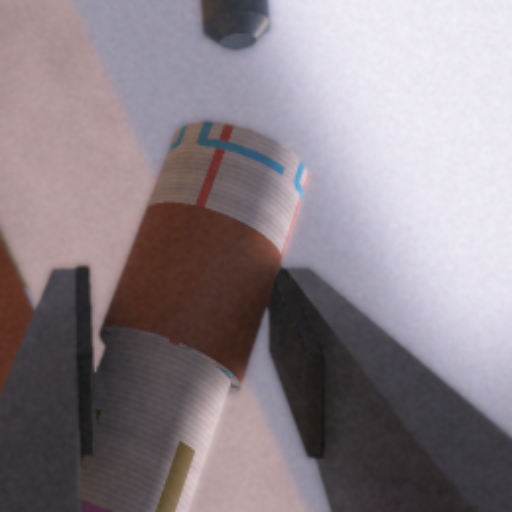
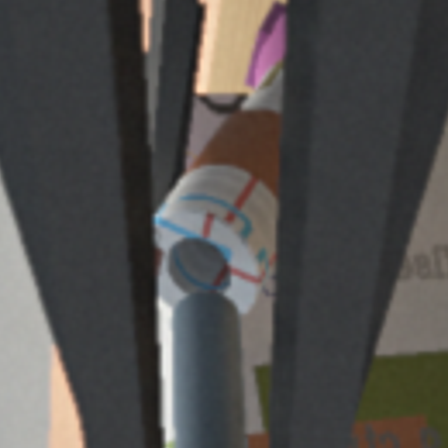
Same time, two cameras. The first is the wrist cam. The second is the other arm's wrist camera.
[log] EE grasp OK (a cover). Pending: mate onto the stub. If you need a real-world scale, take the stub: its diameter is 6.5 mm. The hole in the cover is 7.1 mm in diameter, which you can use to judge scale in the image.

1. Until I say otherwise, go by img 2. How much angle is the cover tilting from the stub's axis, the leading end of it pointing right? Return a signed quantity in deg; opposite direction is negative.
-21
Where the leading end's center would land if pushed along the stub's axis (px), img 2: (201, 337)
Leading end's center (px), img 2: (198, 269)

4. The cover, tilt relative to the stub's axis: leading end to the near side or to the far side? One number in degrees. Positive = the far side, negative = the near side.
-5

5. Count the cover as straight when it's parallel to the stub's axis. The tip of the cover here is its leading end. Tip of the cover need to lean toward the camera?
No
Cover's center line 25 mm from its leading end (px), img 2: (276, 147)
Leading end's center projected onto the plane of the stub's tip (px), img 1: (231, 59)
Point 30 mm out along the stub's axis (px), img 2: (198, 123)

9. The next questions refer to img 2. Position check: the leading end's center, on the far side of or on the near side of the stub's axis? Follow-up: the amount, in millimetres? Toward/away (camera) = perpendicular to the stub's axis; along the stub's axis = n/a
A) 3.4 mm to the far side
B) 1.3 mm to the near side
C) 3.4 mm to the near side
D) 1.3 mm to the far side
A

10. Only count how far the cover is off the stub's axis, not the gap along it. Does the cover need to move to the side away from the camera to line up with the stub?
No
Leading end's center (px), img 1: (240, 156)
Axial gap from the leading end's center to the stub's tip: 10.2 mm
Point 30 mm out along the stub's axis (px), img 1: (268, 355)

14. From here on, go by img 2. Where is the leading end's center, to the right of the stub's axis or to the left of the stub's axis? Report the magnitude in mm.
Left, 0.5 mm
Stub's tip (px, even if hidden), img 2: (205, 308)
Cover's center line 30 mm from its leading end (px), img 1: (133, 460)
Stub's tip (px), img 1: (238, 42)

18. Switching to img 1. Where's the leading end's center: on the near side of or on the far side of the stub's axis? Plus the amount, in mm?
Far side, 3.3 mm

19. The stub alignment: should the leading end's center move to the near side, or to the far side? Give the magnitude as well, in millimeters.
Near side, 3.3 mm
